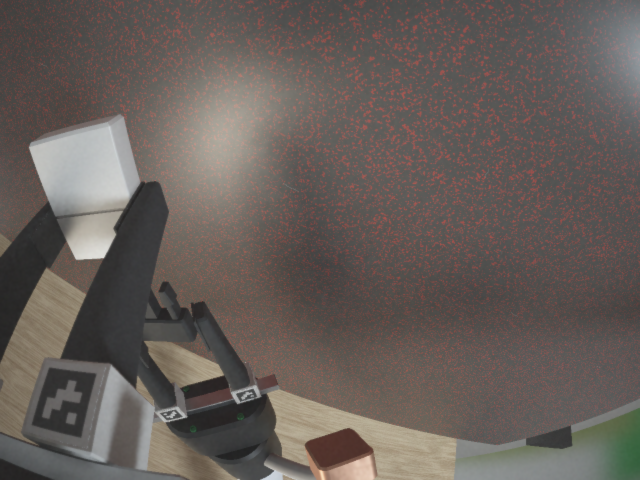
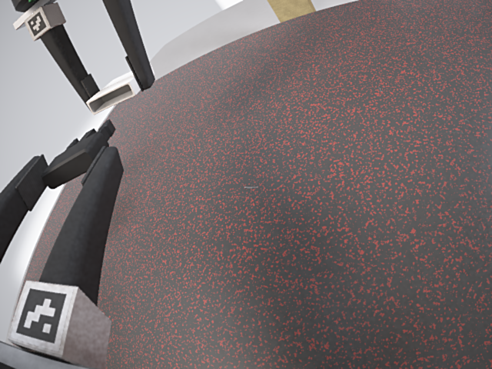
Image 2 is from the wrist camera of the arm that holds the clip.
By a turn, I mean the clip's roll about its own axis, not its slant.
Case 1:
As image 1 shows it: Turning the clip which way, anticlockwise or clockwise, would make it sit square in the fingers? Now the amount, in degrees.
anticlockwise, 19.5 degrees

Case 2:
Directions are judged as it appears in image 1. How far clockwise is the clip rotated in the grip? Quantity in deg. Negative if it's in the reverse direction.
19.5

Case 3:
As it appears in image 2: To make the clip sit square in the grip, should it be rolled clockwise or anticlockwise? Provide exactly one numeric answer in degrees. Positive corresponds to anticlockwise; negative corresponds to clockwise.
-19.5

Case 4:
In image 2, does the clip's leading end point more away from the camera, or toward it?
away
